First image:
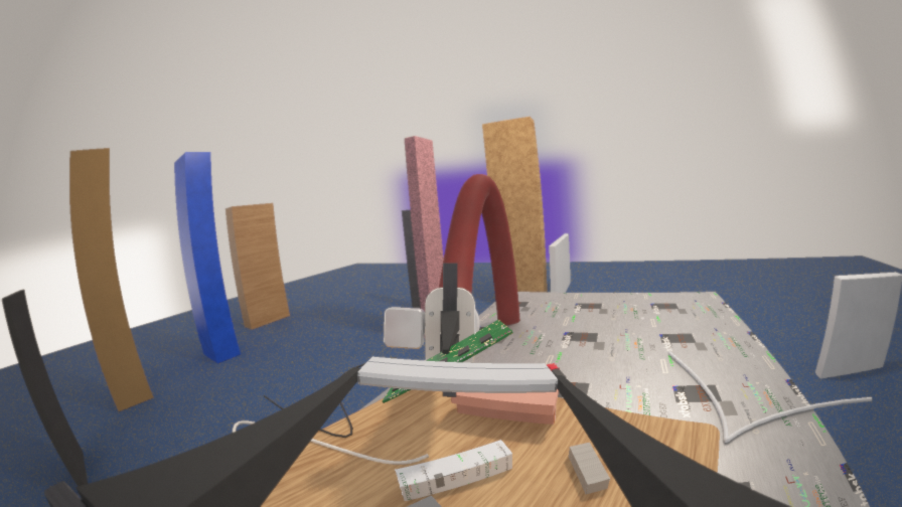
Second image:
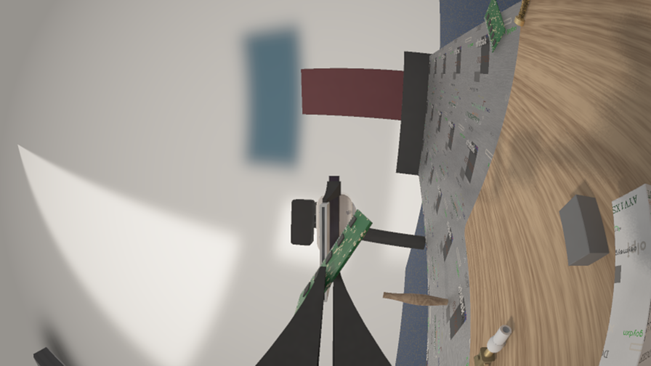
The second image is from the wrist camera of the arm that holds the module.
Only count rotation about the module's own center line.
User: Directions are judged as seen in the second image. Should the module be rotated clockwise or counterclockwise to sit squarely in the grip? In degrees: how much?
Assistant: Counterclockwise, 30 degrees
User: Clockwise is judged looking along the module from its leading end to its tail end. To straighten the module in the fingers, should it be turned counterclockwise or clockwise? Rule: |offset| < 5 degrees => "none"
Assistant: Clockwise
